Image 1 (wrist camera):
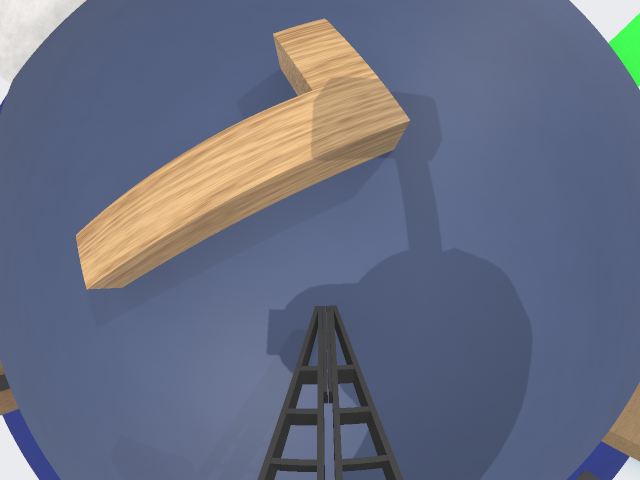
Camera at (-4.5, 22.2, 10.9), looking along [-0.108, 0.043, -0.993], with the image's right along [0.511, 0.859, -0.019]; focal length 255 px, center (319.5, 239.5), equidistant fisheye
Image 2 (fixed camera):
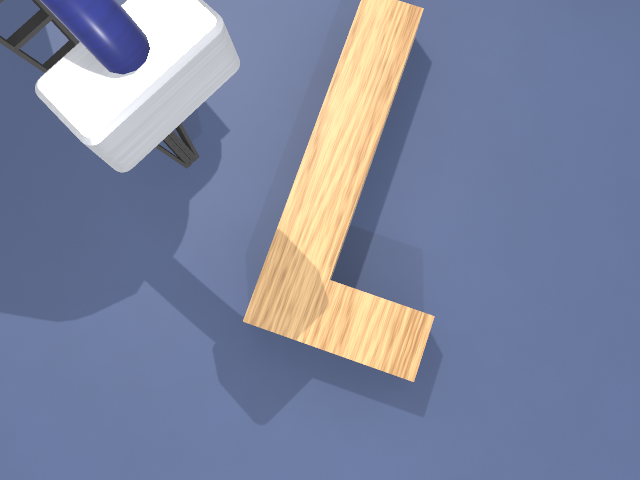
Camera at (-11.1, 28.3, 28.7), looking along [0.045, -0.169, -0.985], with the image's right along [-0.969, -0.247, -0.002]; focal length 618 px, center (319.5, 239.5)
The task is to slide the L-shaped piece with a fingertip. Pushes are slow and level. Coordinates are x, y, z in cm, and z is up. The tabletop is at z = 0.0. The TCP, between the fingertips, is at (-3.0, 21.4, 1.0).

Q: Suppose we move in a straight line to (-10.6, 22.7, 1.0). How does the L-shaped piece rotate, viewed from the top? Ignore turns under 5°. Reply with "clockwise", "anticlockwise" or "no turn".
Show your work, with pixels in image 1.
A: The push goes from (326, 313) to (262, 143).
In image 1, it goes mostly up.
The center of mass is at (242, 153).
The push's line passes right of the center of mass.
Pushing up, right of the center of mass, turns it counterclockwise.
Answer: anticlockwise
